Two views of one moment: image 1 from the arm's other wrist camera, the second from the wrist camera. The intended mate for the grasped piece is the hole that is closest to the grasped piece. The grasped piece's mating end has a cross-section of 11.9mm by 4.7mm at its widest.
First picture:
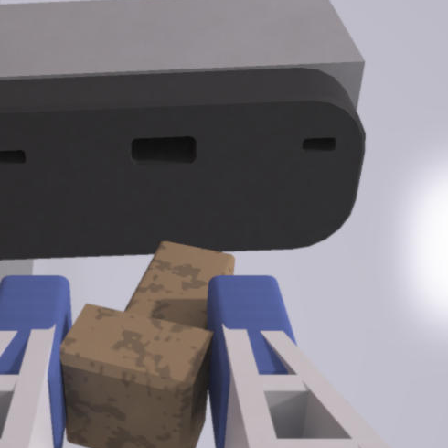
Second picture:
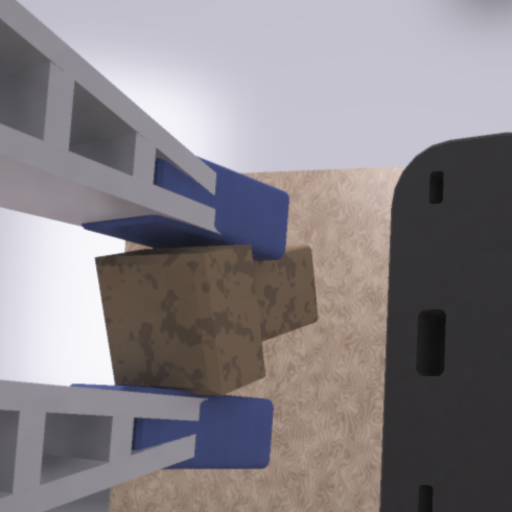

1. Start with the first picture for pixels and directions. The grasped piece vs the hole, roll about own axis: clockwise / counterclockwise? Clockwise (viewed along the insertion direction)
clockwise
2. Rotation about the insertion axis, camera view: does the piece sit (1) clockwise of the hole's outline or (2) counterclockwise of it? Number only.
1
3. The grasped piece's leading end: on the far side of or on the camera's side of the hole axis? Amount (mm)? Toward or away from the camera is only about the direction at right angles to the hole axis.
4 mm to the camera's side
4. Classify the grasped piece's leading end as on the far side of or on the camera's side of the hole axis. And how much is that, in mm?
4 mm to the camera's side
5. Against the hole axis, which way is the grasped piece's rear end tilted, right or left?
left
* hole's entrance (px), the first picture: [163, 151]
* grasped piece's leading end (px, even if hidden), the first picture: [197, 256]
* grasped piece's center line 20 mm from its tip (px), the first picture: [158, 340]
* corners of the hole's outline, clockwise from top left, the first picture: [129, 138], [196, 135], [196, 163], [131, 165]
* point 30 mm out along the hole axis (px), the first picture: [169, 238]
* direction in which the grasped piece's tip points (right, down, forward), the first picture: [0.32, -0.64, 0.69]
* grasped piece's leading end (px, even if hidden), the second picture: [304, 283]
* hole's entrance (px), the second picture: [430, 342]
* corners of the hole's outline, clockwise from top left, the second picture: [418, 310], [446, 308], [444, 376], [415, 376]
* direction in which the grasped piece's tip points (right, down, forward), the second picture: [0.43, -0.26, 0.86]
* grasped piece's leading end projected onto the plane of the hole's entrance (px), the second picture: [413, 322]
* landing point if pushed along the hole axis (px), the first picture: [183, 132]
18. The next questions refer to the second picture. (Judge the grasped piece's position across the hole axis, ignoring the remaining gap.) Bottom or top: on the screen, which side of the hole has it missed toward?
top
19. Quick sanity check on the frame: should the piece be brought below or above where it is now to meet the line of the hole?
Below
